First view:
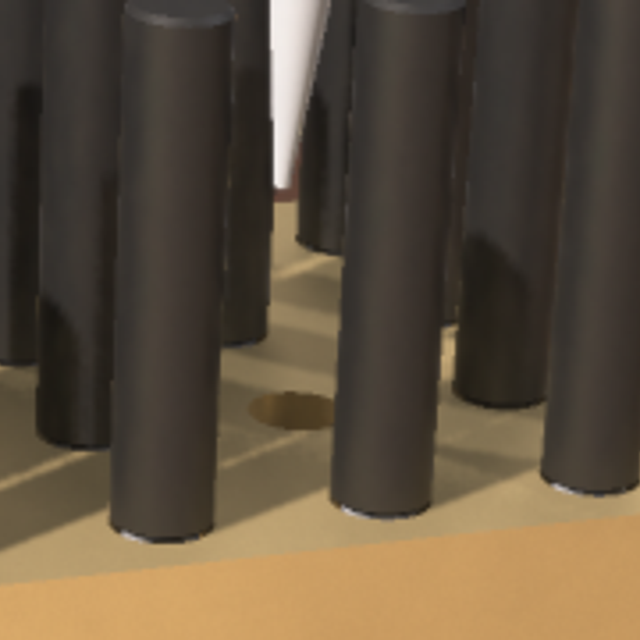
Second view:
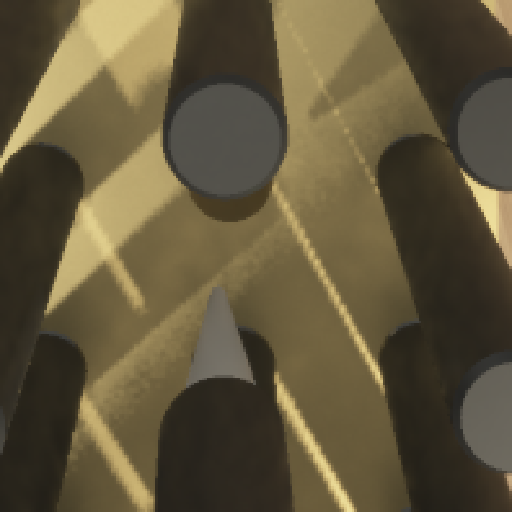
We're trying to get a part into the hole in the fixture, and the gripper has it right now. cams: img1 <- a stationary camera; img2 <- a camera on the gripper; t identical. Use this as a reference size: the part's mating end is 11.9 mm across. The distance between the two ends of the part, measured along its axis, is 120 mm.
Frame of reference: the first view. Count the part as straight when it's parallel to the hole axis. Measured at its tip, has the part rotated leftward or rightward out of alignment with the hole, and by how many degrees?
Leftward, 3°
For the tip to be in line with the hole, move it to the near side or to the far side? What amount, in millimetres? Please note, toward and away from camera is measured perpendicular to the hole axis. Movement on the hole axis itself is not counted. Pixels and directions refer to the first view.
0 mm
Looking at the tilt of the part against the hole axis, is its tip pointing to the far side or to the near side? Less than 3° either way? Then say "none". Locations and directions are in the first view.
none
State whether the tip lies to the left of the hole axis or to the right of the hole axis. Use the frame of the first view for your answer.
Left
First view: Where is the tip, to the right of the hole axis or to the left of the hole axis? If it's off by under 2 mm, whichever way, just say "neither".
Left
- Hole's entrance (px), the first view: (297, 411)
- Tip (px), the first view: (282, 185)
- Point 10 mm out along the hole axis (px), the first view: (300, 352)
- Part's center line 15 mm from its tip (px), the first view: (291, 93)
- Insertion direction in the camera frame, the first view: [-0.08, 0.88, 0.48]
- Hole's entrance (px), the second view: (230, 180)
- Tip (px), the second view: (217, 293)
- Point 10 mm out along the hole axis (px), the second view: (230, 201)
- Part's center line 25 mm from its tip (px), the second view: (220, 372)
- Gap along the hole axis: 37 mm
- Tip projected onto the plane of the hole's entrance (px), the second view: (220, 200)
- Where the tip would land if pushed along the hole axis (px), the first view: (271, 408)
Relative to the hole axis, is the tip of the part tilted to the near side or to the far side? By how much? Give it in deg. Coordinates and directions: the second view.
2° to the far side
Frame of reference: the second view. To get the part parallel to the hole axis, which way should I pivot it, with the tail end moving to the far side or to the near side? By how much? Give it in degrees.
2° to the far side
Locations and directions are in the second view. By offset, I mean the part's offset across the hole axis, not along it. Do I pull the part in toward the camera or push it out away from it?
Pull it in toward the camera, 4 mm.
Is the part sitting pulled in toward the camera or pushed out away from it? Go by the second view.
Pushed out away from the camera, 4 mm.
